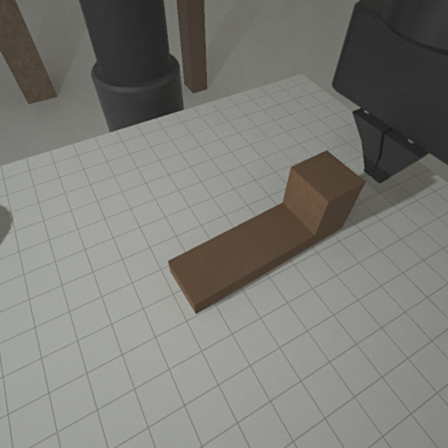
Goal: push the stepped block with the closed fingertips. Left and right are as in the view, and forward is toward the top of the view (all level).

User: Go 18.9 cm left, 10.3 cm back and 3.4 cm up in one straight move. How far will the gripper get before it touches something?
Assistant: About 3.6 cm
